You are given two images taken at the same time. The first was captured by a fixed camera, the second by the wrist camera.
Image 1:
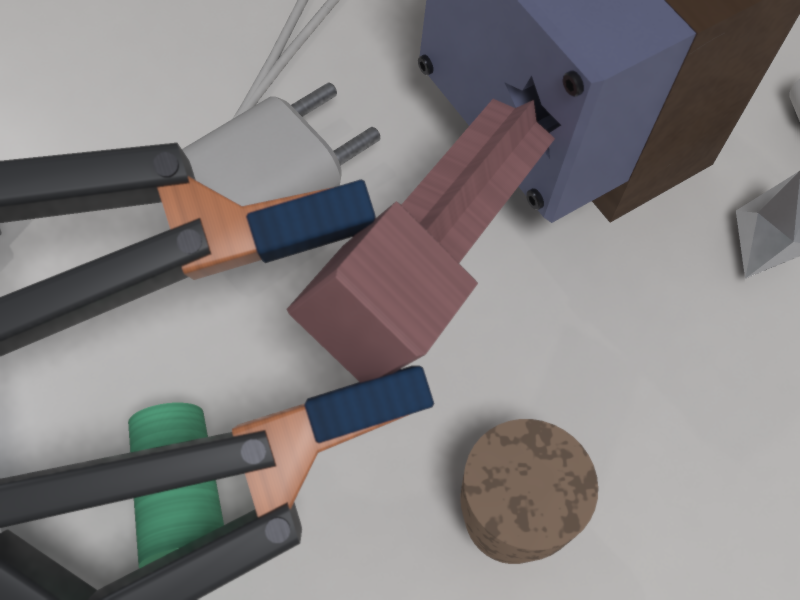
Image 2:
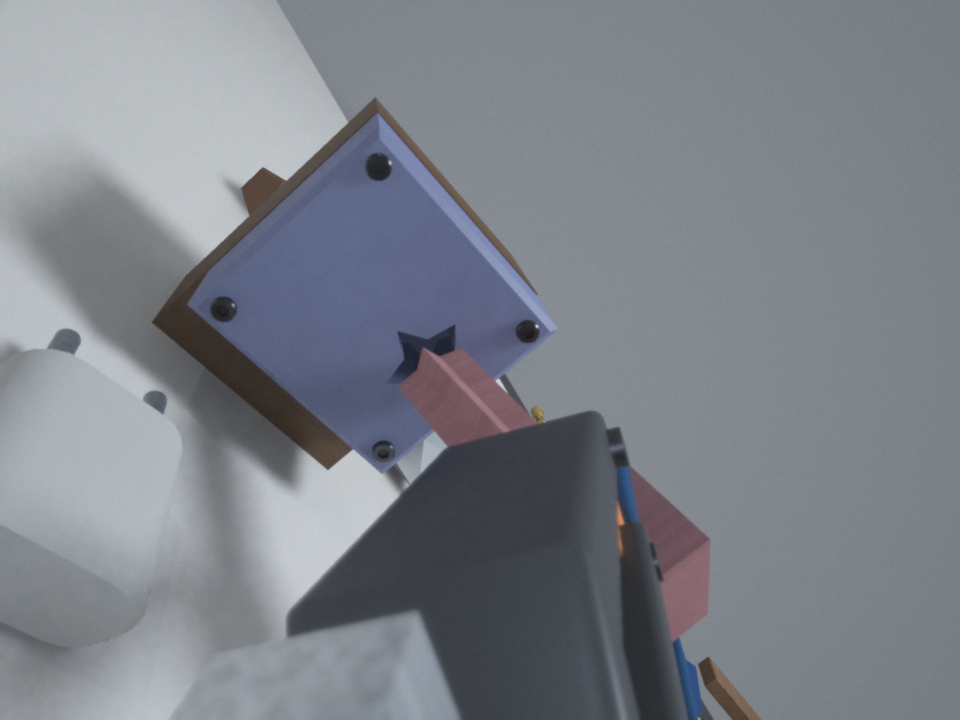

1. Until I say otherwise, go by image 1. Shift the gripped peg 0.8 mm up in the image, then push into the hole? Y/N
No. Swing the gripped peg's back end 16° up in the image and 22° away from the camera, pivoting on its tip. Turn it 22° counterclockwise, as seen from its back end. Then make that move, and push it straight in.
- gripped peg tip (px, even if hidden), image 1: (521, 124)
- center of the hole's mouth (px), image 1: (532, 115)
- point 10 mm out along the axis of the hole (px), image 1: (497, 133)
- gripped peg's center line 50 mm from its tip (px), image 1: (411, 259)
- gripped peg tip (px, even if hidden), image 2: (431, 373)
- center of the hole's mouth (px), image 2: (430, 363)
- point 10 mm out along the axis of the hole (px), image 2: (434, 383)
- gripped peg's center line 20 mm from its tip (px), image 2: (478, 425)
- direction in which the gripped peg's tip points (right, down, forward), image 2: [-0.53, -0.52, 0.68]
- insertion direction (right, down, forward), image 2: [-0.14, -0.40, 0.90]
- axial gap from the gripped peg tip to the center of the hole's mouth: 3.5 mm
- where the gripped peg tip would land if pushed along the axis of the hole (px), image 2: (429, 367)
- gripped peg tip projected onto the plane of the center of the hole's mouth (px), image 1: (533, 118)
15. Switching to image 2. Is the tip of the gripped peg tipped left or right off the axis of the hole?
left
